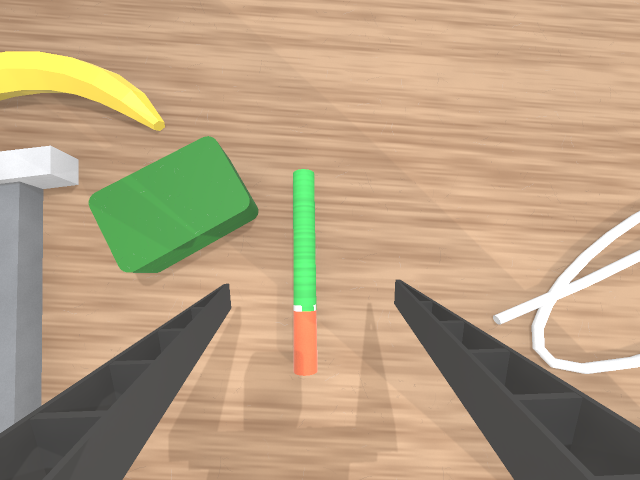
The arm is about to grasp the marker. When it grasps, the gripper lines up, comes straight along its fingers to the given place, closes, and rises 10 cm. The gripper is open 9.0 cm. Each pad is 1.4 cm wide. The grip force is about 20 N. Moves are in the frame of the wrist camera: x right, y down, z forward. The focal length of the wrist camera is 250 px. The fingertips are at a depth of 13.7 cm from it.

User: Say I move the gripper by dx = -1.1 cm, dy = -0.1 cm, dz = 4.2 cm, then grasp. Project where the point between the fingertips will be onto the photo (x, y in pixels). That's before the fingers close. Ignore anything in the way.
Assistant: (299, 279)

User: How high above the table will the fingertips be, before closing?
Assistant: 0.7 cm

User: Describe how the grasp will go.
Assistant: It's held firmly, and lifts cleanly.

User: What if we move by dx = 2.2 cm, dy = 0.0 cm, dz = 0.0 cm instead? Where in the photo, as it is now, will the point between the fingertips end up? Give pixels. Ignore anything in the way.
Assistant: (352, 294)

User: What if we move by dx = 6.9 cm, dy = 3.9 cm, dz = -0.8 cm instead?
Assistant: (446, 373)

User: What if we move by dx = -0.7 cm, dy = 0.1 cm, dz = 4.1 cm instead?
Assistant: (304, 282)

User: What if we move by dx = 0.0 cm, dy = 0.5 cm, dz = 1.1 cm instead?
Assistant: (313, 297)
